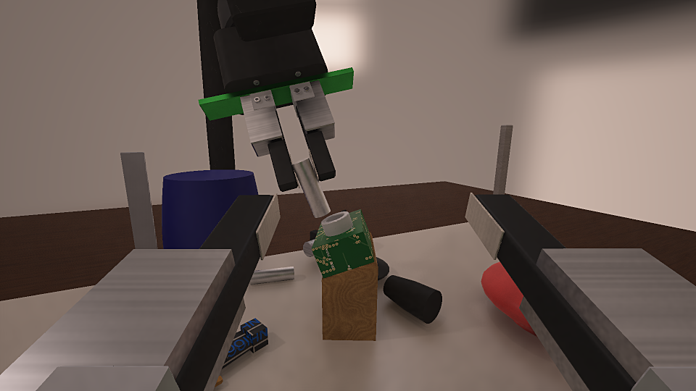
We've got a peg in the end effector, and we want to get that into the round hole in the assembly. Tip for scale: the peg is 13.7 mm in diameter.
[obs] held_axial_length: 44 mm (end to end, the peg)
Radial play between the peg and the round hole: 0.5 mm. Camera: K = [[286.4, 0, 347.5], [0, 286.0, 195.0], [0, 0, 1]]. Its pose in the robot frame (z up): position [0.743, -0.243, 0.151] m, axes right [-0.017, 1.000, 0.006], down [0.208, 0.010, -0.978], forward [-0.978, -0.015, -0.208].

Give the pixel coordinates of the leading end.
[322, 213]
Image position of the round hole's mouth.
[334, 217]
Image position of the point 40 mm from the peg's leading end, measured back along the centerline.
[302, 165]
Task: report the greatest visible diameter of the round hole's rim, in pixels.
19 px
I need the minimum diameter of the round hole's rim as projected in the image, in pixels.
5 px
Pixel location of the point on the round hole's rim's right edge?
[343, 213]
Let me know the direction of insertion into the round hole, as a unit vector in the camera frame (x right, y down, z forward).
[0.34, 0.92, 0.19]
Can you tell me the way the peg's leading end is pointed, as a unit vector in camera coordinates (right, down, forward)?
[0.35, 0.90, 0.28]
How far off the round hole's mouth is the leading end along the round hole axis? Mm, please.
5 mm
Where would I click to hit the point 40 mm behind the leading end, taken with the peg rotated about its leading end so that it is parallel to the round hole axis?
[303, 164]
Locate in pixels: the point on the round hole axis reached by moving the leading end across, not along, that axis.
[332, 211]
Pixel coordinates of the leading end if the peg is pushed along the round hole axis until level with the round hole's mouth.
[324, 219]
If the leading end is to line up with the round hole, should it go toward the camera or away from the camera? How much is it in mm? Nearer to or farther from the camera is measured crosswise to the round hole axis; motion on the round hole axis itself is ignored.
Can't tell exactly from this view: probably between 10 mm toward and 4 mm away. I'd look again from closer, or from another side.
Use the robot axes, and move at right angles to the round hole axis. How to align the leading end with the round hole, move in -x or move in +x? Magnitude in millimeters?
Can't tell exactly from this view: probably between 0 mm and 12 mm +x. I'd look again from closer, or from another side.
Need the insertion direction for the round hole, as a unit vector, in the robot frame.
[0.00, 0.34, -0.94]
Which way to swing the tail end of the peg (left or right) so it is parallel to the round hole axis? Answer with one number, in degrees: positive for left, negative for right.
-2
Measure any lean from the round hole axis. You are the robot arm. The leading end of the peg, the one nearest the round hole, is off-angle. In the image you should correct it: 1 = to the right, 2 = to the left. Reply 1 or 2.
2
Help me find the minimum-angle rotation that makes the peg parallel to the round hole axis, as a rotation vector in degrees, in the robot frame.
[-1, -5, -2]
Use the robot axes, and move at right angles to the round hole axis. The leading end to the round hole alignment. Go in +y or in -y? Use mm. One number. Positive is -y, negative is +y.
-8
